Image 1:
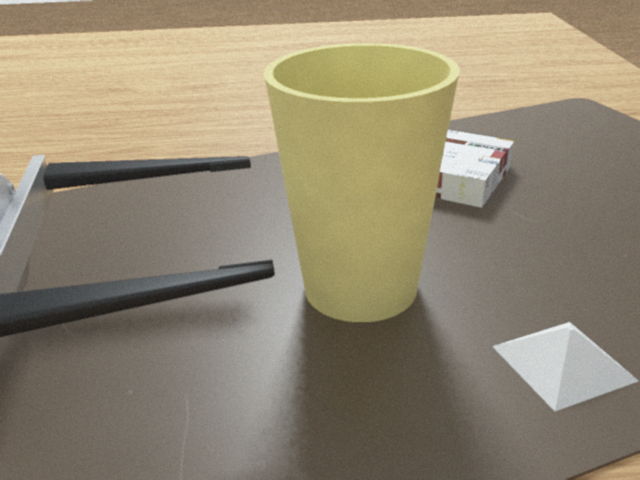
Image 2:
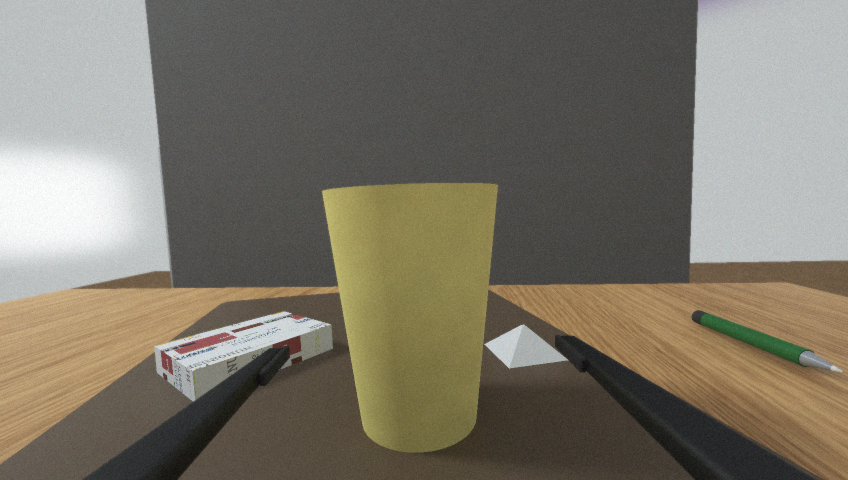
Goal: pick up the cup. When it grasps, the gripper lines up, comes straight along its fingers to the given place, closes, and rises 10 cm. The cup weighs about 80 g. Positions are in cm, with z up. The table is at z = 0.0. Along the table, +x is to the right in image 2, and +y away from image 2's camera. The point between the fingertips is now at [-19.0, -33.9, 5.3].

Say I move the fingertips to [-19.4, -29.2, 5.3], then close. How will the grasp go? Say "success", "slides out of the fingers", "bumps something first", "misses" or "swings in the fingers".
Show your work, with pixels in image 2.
Open fingertips: [318, 313] and [512, 306]
Their height above the table: 5.3 cm
Way in: clear.
The fingers overlap it by 3.4 cm from their tips.
Width at the pads: 6.6 cm
Once gripped, the pads press on it about 5° from head-on.
Weight: about 80 g
Center of mass: [415, 309]
The pads can hold that.
Answer: success

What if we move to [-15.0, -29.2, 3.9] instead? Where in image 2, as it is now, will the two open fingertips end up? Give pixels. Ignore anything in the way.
[409, 337] and [601, 330]

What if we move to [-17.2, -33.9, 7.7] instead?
[336, 283] and [605, 273]

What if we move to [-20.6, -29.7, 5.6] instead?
[288, 312] and [488, 304]

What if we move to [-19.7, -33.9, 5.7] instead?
[269, 342] and [534, 331]

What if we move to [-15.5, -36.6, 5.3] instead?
[380, 386] and [714, 372]

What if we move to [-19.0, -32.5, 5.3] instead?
[302, 337] and [542, 328]

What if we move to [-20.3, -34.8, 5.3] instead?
[239, 364] and [525, 352]
